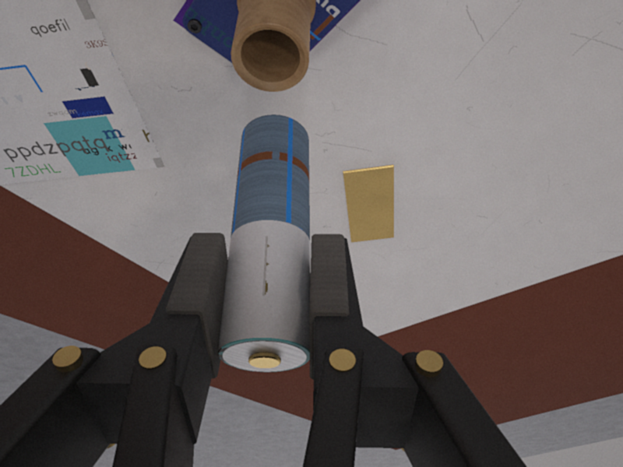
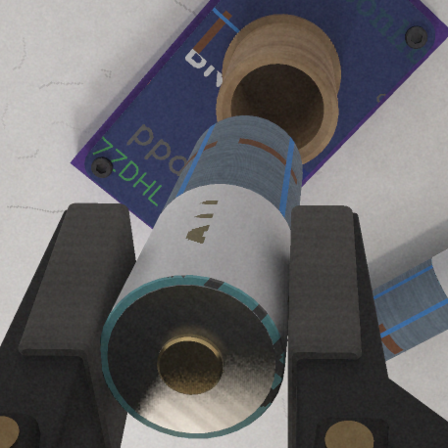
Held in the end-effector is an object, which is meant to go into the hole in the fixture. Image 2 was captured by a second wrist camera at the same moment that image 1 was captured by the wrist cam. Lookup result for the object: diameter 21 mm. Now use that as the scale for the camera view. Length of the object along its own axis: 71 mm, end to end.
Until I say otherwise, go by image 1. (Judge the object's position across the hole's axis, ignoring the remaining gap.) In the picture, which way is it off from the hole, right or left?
right
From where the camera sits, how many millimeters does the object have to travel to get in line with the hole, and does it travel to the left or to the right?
4 mm, to the left
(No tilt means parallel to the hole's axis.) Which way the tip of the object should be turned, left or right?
It should be turned to the right.
